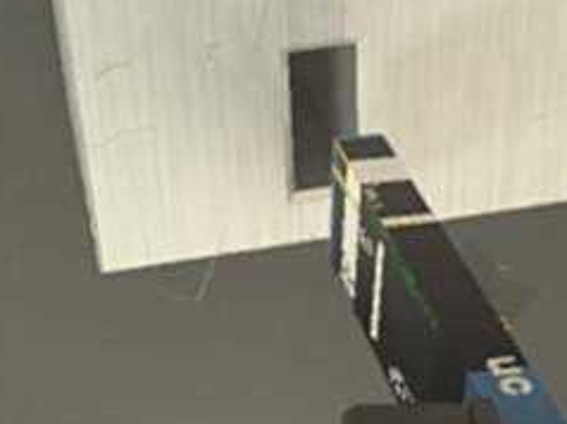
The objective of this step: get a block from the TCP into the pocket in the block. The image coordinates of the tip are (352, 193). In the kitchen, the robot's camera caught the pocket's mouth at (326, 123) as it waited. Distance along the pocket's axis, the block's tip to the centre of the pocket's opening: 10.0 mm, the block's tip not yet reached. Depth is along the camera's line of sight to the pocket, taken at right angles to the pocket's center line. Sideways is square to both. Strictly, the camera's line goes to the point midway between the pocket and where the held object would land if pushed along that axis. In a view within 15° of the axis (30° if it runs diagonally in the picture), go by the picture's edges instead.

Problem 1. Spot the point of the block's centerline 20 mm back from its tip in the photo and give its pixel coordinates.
(402, 284)
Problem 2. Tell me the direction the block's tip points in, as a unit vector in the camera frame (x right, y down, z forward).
[-0.18, -0.59, 0.79]
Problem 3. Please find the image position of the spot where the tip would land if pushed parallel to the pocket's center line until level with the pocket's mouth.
(332, 155)
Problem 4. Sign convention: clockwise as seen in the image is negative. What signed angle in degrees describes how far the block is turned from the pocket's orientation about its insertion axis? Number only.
-4.1
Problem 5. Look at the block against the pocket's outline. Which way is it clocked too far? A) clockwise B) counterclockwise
A
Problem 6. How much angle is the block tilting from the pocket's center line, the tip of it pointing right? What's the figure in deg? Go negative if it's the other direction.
-0.5
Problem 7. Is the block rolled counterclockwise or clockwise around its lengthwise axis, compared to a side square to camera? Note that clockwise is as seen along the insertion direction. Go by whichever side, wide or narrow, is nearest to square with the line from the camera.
Clockwise
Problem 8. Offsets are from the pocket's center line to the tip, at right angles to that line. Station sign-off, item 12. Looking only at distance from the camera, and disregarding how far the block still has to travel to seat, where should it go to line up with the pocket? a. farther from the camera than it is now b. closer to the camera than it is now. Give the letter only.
b
